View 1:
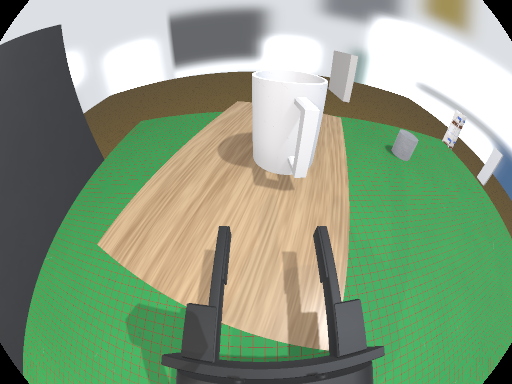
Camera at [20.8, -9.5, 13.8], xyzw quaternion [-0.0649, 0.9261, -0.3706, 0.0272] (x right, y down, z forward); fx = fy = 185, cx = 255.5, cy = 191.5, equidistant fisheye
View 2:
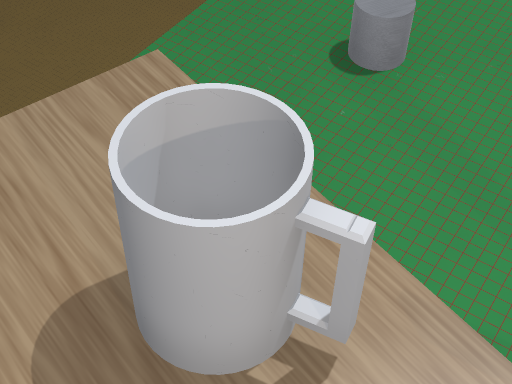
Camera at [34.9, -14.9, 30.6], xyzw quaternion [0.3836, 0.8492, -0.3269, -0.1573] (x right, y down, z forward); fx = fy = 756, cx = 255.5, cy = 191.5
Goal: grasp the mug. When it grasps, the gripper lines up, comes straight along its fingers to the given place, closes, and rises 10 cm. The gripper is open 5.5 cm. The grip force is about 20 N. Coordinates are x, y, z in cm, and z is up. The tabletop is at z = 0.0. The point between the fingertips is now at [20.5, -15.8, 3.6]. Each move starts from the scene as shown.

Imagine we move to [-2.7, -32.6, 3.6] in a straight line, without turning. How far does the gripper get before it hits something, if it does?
All the way

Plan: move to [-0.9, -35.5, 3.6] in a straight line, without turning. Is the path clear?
No.

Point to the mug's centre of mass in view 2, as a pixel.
[227, 248]

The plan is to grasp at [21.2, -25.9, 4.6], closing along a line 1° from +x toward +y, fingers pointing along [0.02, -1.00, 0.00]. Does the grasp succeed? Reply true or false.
false

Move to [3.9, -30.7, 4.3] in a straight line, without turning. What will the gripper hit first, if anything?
Nothing
